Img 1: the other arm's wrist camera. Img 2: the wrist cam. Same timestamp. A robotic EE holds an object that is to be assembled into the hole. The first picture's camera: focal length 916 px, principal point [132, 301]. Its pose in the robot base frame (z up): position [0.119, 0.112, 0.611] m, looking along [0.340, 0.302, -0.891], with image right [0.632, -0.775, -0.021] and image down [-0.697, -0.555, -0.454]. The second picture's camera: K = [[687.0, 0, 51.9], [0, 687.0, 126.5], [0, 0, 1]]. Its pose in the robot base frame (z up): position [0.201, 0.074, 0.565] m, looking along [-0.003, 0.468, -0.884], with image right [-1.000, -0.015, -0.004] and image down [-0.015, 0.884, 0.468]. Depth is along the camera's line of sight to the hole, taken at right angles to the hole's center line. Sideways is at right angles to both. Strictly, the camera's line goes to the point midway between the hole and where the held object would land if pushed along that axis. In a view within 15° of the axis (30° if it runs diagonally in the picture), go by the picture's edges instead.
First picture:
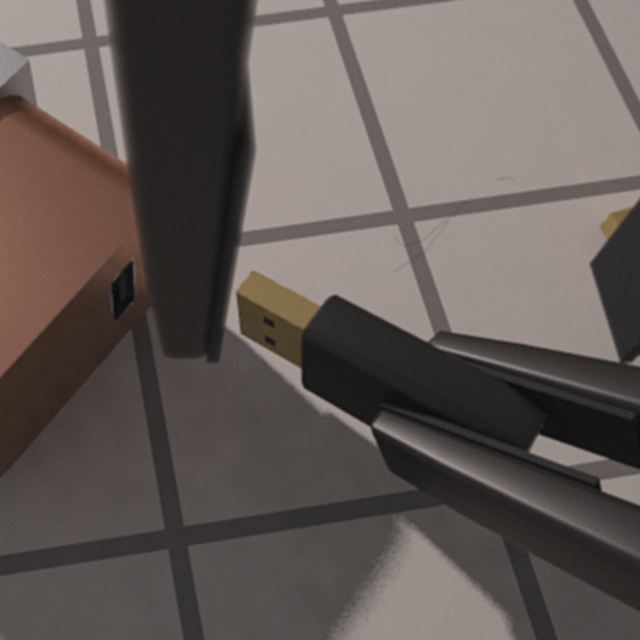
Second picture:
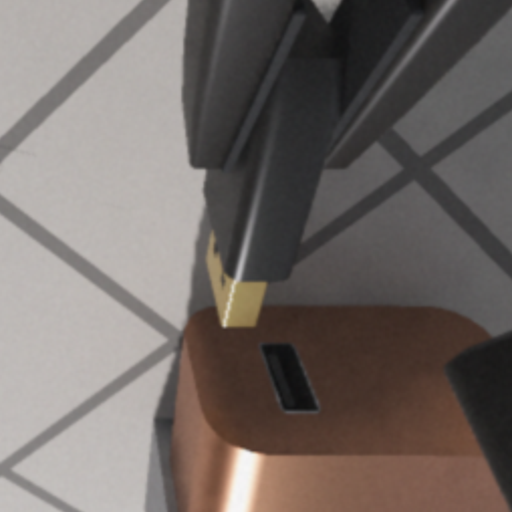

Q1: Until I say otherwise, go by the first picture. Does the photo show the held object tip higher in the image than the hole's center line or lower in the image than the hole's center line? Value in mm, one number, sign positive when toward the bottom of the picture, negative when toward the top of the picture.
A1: -8.8
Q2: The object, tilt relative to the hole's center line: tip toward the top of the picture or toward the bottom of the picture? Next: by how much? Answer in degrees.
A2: 4 degrees down
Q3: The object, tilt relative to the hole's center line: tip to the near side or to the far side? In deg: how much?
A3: 9 degrees to the far side
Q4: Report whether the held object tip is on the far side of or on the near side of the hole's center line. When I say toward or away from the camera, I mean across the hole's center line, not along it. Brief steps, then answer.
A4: The first picture: tip at [245, 302], hole at [123, 291]
The second picture: tip at [229, 291], hole at [288, 375]
Let g be the gap along the axis, d the offset away from the first picture's camera, and s the offset downward in the first picture
s ≈ -8.8 mm
In the first picture it looks 15.7 mm out along the axis: 0.95 g + 0.31 d + 0.01 s = 15.7
In the second picture it looks -9.8 mm across the axis (right is positive): -0.75 d + 0.66 s = -9.8
Solving: g = 14.9 mm, d = 5.3 mm
Answer: Far side
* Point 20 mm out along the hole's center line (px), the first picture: [234, 369]
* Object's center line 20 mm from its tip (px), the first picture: [366, 369]
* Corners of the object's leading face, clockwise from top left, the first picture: [252, 268], [256, 312], [239, 334], [234, 290]
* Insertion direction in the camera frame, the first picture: [-0.78, -0.54, 0.30]
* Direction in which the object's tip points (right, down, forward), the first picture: [-0.77, -0.46, 0.44]
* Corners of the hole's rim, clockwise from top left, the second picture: [259, 344], [292, 344], [319, 411], [283, 411]
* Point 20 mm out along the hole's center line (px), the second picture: [312, 269]
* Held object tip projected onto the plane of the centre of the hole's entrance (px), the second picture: [217, 368]
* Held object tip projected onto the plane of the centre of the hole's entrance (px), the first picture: [165, 248]
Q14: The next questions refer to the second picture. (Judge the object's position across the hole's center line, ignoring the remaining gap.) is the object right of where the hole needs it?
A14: no
